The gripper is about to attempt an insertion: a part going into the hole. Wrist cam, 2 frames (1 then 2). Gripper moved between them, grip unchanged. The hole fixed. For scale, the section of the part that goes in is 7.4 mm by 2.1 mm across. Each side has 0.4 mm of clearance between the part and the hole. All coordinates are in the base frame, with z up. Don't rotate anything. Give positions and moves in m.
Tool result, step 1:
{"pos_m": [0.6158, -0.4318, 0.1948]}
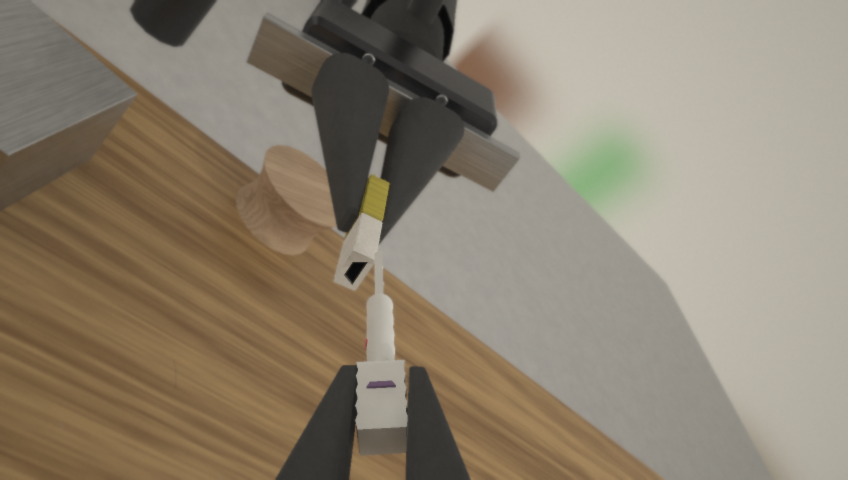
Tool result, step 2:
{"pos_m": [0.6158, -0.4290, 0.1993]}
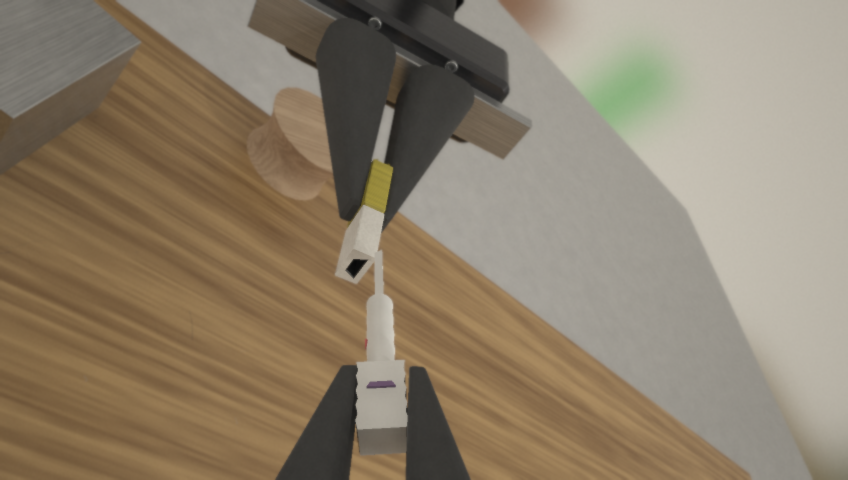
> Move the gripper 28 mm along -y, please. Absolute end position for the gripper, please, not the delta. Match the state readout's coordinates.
[0.6158, -0.4570, 0.1993]
